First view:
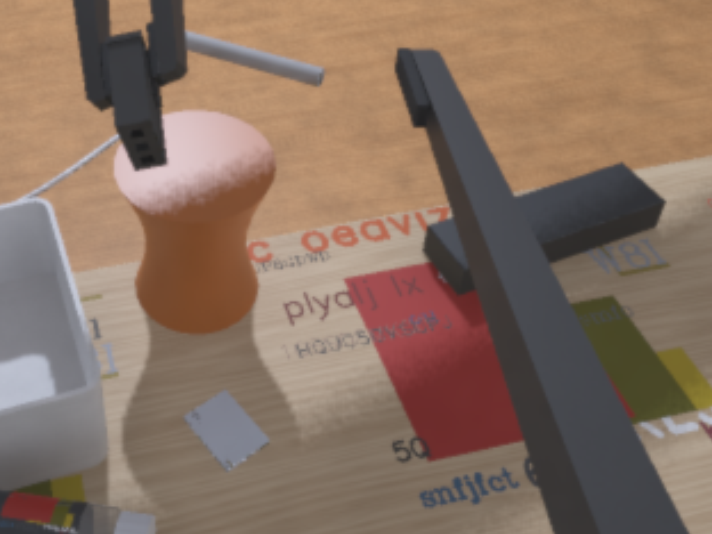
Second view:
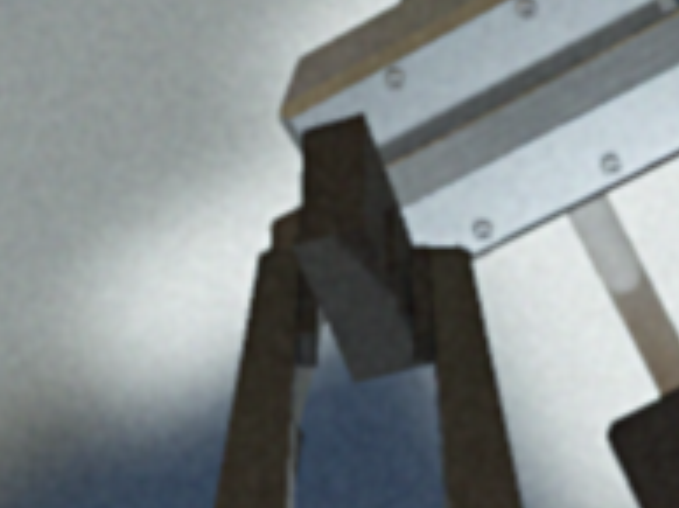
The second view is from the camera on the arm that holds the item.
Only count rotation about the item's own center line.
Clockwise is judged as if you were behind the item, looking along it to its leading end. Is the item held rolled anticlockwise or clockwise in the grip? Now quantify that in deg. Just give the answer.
anticlockwise, 17.5 degrees
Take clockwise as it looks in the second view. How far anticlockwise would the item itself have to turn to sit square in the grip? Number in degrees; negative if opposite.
-17.5
